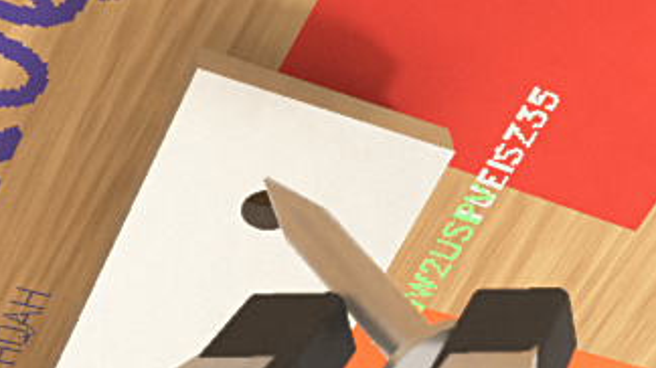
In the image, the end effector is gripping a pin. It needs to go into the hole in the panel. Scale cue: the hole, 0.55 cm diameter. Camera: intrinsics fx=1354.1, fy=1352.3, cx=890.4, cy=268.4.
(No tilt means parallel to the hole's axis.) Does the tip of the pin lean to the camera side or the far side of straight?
It leans to the camera side, by 11°.
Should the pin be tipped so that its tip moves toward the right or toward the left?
Its tip should move toward the right.
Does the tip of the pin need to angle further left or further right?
Further right
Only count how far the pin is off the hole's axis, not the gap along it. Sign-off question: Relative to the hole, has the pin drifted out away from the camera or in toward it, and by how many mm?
In toward the camera, 9 mm
